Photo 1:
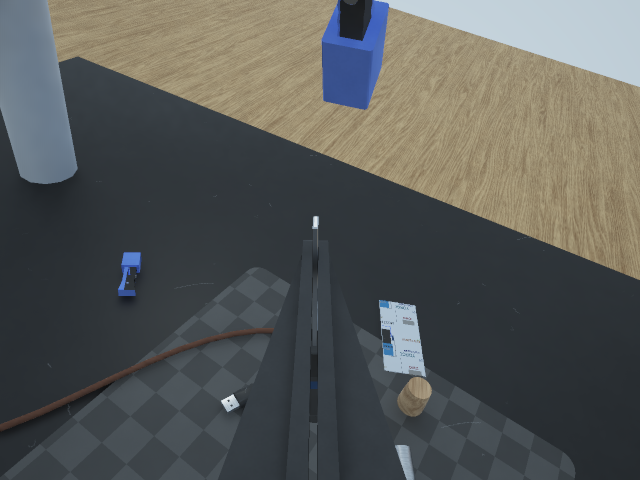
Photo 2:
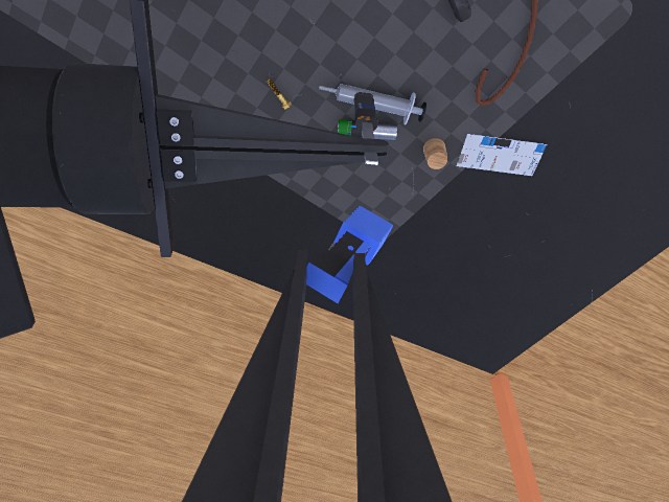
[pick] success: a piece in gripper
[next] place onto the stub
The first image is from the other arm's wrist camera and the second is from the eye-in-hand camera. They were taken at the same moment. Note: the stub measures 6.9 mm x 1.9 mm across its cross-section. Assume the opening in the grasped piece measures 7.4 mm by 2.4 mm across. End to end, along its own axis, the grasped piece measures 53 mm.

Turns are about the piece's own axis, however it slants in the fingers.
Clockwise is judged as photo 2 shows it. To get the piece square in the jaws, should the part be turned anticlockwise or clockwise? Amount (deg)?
anticlockwise, 20 degrees
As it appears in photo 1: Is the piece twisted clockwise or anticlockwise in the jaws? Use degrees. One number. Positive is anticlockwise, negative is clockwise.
-20
